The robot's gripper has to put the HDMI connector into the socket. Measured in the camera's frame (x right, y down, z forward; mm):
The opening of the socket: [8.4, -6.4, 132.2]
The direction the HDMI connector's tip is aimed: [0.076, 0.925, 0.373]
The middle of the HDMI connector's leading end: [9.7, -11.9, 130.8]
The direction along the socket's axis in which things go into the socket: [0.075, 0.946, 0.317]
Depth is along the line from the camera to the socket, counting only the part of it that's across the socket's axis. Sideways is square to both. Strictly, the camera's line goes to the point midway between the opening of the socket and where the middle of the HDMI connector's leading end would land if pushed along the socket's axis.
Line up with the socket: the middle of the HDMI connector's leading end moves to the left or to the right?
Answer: Left
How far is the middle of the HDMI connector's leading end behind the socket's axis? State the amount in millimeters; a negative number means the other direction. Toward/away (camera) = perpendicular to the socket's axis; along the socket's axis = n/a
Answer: 0
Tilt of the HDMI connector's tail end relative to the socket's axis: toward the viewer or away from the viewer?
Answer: Toward
